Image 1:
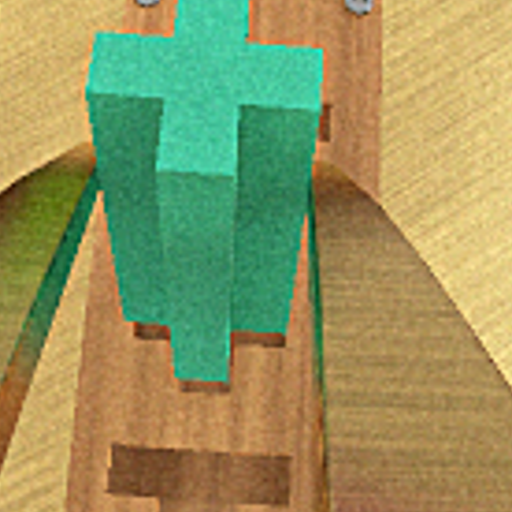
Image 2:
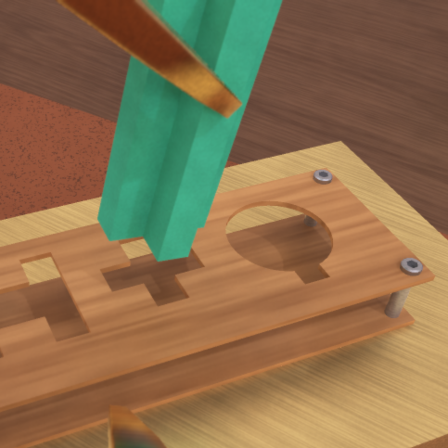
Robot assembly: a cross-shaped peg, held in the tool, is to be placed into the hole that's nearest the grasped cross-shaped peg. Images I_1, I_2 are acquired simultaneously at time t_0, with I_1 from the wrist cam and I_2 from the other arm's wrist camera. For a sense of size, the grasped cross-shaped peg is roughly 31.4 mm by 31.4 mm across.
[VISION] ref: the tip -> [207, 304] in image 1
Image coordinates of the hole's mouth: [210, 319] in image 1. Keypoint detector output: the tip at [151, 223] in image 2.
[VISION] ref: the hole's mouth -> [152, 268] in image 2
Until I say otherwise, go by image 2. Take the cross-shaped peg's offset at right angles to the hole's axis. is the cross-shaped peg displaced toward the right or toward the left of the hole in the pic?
toward the left
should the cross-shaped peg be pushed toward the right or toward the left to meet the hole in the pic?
toward the right
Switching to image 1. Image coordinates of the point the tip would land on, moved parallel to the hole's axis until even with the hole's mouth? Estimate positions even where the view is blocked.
[215, 329]
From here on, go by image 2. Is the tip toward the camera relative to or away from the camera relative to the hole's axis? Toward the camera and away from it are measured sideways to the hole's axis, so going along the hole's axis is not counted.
Toward
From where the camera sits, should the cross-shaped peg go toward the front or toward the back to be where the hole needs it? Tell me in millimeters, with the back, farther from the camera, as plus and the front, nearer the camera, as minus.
+2.1 mm
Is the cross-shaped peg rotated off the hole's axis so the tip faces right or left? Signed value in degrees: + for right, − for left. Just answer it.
-8.5
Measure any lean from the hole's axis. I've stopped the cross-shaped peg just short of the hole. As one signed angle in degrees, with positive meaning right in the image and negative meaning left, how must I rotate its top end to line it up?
-8.5°
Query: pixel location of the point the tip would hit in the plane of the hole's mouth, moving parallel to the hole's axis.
[147, 272]
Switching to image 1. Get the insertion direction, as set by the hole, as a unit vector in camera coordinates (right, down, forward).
[0.00, 0.53, 0.85]
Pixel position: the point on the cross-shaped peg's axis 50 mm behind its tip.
[206, 180]
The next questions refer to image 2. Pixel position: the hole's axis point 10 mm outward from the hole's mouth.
[154, 244]
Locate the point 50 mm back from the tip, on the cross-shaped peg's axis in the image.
[192, 75]
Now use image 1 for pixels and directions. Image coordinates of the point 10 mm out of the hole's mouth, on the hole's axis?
[206, 306]
